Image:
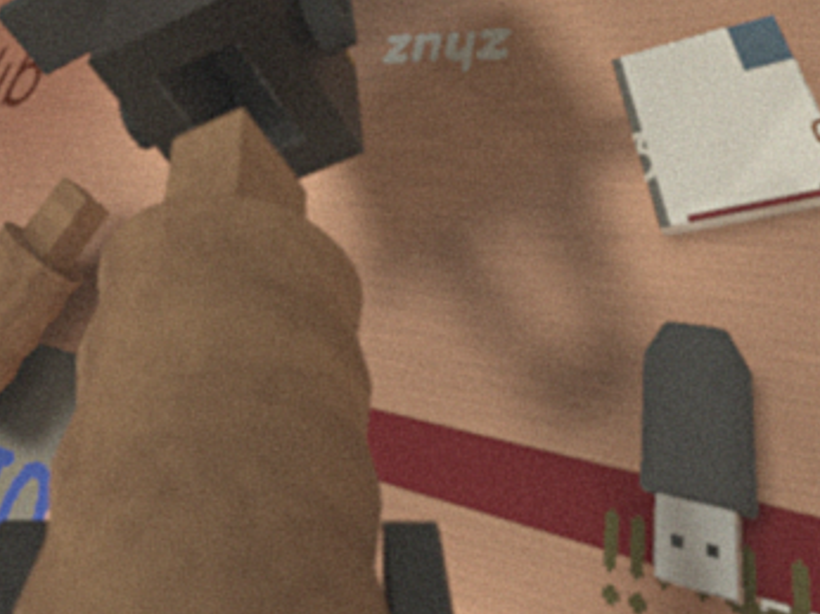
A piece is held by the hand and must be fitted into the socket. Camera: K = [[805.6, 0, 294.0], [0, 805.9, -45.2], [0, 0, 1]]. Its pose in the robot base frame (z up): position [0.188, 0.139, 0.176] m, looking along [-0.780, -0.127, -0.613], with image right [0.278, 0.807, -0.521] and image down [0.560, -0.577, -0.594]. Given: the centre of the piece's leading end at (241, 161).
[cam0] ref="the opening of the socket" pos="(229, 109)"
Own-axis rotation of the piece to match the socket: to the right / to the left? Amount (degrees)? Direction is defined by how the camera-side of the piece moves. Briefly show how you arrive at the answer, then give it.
Across its tip, its midline runs from (210, 175) to (273, 148)
Matched to the socket, that would run from (210, 175) to (274, 148)
So it's rolled about 0°
Final answer: 0°
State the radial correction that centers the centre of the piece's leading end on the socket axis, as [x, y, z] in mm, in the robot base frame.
[-0.8, -1.4, 1.9]
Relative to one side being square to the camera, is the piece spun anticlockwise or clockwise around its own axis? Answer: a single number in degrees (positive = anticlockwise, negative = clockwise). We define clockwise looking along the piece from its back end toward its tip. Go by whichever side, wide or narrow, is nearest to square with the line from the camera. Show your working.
Across its tip, its midline runs from (210, 175) to (273, 148)
Square to the camera, that would run from (204, 159) to (278, 164)
So it's rolled about 34° anticlockwise
Final answer: 34
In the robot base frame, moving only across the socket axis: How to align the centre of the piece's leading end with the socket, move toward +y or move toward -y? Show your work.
Move to the right ≈ -2.4 mm, along [0.30, 0.73, -0.61]
Move away from the viewer ≈ -0.6 mm, along [0.10, -0.66, -0.74]
y: -2.4 × 0.73 + -0.6 × -0.66 = -1.4 mm
Final answer: -y
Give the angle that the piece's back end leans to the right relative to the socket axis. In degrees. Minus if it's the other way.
1
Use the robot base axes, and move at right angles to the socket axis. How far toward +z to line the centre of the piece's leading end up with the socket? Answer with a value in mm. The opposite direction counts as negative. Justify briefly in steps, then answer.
Move to the right ≈ -2.4 mm, along [0.30, 0.73, -0.61]
Move away from the viewer ≈ -0.6 mm, along [0.10, -0.66, -0.74]
z: -2.4 × -0.61 + -0.6 × -0.74 = 1.9 mm
Final answer: 1.9
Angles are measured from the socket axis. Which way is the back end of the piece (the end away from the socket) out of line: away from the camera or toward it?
Away from the camera
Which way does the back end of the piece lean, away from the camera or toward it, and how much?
Away from the camera, 3 degrees.
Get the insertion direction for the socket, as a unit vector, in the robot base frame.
[-0.95, 0.16, -0.27]
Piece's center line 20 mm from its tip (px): (233, 292)
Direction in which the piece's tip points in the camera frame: [-0.01, -0.50, 0.86]
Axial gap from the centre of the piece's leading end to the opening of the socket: 10.0 mm
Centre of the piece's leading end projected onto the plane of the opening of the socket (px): (246, 114)
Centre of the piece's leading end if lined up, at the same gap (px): (224, 156)
